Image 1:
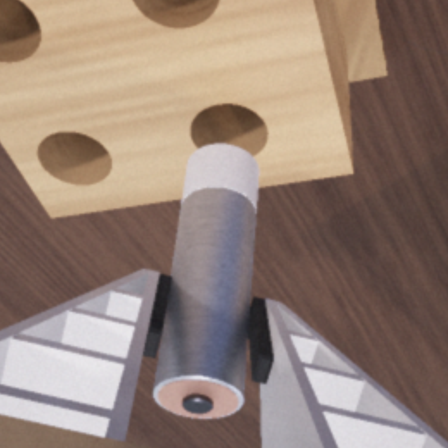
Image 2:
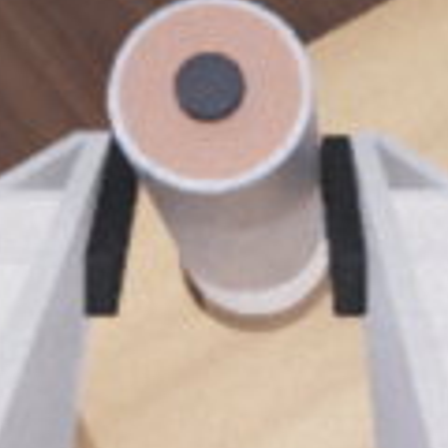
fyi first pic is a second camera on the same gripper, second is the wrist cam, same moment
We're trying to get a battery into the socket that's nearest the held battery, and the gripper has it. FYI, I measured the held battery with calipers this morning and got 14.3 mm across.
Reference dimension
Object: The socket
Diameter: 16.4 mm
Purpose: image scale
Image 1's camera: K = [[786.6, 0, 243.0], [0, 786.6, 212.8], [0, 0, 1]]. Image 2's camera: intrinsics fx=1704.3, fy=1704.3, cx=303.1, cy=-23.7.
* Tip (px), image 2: [256, 241]
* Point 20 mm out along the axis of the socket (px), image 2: [244, 217]

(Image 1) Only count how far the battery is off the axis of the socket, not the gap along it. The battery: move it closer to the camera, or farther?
Farther

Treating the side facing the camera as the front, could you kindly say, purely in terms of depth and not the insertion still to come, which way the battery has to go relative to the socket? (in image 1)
Toward the back

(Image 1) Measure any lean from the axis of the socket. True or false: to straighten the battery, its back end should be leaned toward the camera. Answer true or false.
true
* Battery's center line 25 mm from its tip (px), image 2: [237, 178]
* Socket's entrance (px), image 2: [257, 252]
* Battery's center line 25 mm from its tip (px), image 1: [212, 270]
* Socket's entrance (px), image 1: [229, 133]
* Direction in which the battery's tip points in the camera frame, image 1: [0.06, -0.77, 0.64]
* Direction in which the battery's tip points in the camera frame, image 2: [0.04, 0.35, 0.93]
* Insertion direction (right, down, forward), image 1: [0.05, -0.74, 0.67]

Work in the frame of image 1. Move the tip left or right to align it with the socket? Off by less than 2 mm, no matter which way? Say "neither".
neither
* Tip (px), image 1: [223, 168]

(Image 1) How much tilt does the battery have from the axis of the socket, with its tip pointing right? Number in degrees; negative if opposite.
0
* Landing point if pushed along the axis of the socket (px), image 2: [263, 258]
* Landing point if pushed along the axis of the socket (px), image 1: [227, 131]
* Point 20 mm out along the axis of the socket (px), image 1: [222, 204]
